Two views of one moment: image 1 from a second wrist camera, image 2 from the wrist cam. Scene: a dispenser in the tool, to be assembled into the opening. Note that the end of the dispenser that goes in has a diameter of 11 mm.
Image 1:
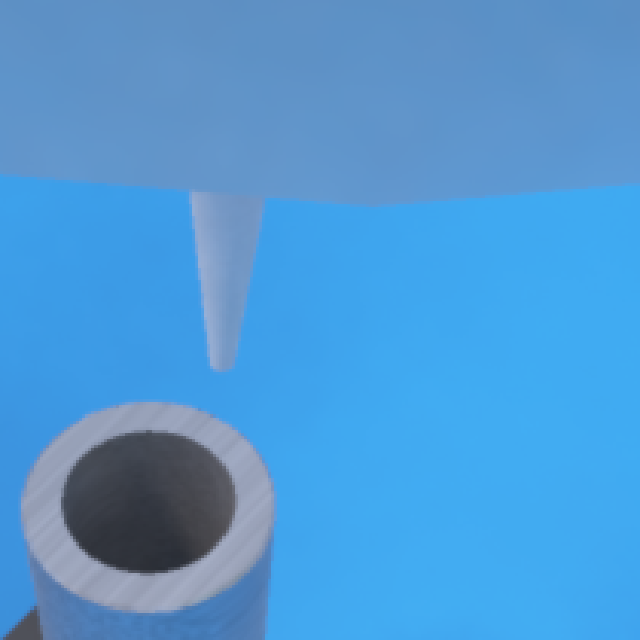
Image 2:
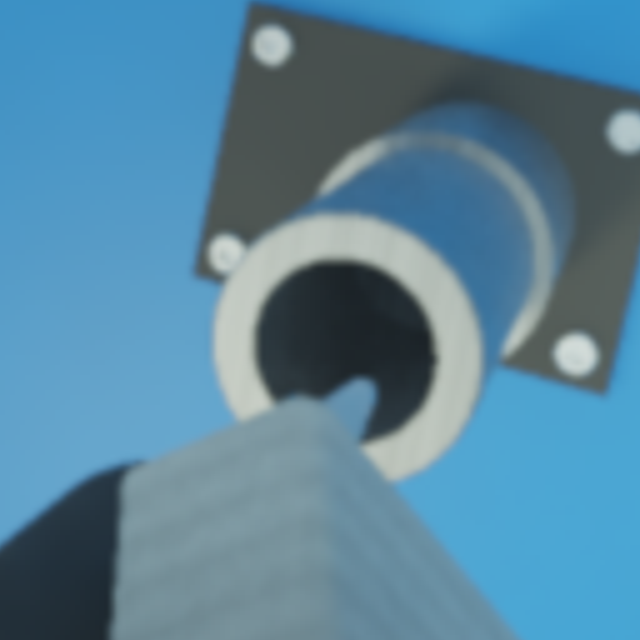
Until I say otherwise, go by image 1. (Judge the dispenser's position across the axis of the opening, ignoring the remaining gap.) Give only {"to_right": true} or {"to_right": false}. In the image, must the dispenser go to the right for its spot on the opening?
{"to_right": false}
